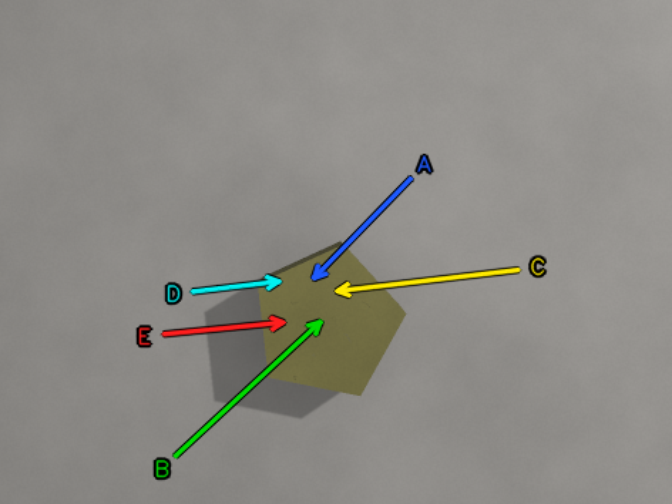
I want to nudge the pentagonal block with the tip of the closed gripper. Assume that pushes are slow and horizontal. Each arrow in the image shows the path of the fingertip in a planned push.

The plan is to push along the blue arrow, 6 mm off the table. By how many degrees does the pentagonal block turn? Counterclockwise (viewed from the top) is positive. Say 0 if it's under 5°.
31
